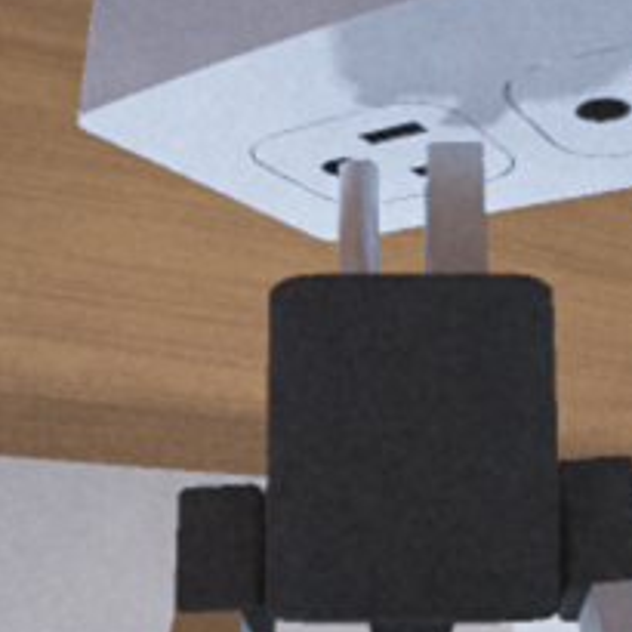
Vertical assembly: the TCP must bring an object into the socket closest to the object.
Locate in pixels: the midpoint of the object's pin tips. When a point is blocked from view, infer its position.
[408, 163]

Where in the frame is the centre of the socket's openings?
[384, 158]

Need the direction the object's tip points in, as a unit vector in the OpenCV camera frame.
[0.00, -0.99, 0.15]

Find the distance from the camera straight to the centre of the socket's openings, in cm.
13.3 cm

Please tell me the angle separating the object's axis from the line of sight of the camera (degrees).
69°

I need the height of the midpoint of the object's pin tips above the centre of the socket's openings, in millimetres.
5.8 mm

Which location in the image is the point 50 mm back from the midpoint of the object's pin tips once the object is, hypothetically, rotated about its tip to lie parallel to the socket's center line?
[408, 598]

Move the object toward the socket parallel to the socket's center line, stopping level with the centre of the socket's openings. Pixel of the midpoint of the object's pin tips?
[408, 119]

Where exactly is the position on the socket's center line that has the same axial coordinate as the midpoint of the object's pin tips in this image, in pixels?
[384, 199]

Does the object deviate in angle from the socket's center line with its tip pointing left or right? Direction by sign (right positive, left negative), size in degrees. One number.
0

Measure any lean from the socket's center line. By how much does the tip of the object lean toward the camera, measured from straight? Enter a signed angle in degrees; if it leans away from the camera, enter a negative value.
2°

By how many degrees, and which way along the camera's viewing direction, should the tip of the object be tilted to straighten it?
2° away from the camera

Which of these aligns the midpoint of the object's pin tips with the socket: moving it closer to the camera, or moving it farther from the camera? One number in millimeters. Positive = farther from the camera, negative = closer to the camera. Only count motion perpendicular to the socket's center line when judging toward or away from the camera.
12.1

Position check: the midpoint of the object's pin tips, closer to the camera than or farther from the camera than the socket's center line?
closer

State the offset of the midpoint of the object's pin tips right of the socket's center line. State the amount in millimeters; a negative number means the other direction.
3.0

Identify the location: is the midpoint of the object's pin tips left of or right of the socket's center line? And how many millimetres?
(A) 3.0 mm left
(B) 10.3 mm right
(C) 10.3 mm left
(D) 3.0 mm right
D

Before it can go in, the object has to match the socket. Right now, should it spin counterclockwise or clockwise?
counterclockwise

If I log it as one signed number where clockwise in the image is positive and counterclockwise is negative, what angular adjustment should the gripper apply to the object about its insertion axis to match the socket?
-31°

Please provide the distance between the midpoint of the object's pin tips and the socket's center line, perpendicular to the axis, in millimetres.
12.5 mm
